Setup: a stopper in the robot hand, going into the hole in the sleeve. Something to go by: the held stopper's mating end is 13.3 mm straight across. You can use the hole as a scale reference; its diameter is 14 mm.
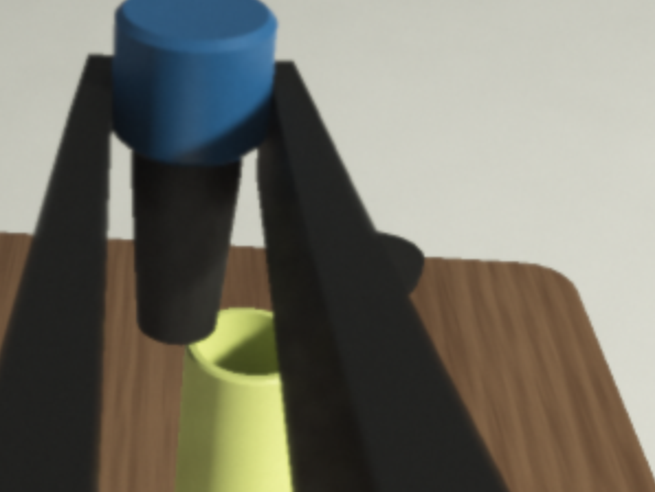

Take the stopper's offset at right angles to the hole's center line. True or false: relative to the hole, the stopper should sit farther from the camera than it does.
True
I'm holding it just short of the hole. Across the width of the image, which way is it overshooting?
To the left.
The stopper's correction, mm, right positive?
10 mm
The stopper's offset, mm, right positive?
-10 mm
